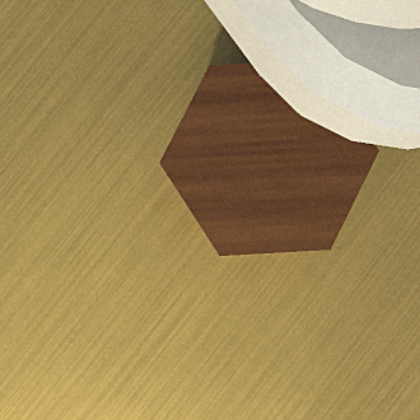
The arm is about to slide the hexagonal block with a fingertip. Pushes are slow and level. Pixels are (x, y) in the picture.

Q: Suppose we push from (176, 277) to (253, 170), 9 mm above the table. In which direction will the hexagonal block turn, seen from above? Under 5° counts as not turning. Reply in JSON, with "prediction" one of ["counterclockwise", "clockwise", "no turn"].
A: {"prediction": "no turn"}
